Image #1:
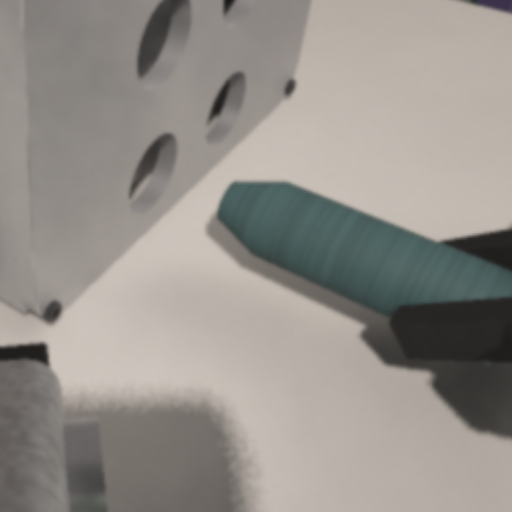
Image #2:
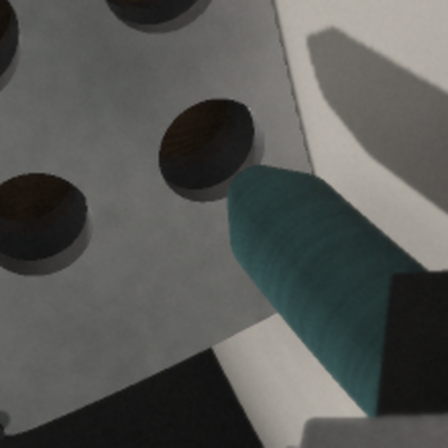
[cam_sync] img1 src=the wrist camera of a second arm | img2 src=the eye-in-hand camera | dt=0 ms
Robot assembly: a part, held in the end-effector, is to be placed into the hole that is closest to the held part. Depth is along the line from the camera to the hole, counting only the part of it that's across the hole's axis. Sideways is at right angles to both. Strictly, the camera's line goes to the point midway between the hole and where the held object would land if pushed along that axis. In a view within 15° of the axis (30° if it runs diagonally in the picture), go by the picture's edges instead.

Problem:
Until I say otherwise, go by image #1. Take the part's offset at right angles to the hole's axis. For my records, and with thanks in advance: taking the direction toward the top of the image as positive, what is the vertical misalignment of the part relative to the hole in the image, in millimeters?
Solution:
+1 mm

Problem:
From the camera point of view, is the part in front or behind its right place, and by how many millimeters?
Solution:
Behind, 2 mm
